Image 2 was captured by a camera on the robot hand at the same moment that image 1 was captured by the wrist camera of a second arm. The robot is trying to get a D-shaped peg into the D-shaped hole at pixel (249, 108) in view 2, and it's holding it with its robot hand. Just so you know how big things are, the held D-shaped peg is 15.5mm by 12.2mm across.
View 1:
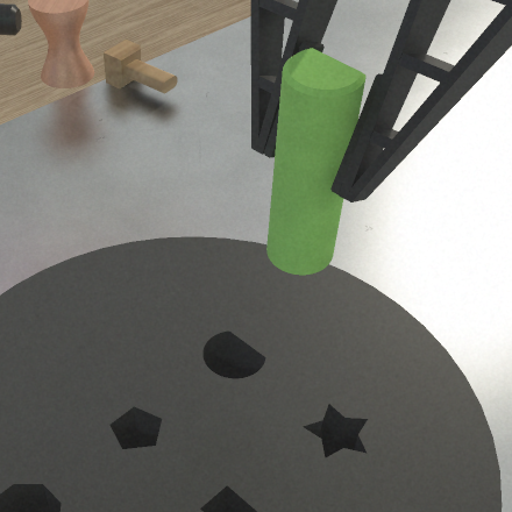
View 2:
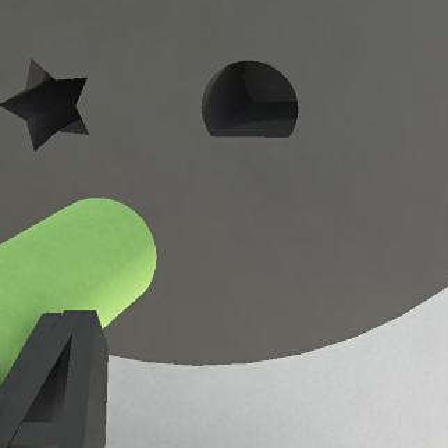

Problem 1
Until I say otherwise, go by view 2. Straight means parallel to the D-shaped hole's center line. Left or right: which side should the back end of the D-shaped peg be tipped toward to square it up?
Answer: Right

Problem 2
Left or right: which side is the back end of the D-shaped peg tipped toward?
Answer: Left

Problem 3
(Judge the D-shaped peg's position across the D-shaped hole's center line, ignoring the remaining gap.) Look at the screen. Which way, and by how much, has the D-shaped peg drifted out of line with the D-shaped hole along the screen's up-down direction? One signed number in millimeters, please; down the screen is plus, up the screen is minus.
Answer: +10 mm

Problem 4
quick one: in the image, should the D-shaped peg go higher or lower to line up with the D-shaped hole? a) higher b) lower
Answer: a

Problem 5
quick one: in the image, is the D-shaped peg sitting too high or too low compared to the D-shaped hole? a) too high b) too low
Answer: b

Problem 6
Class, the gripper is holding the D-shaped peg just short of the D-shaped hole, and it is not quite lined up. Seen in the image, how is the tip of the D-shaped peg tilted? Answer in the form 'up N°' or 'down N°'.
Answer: down 3°

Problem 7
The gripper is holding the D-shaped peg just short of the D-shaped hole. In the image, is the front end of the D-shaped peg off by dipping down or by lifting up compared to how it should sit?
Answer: down

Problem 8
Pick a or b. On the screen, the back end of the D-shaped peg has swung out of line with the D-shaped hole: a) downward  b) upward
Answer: b

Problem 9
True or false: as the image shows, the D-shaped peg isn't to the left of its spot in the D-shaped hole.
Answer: False
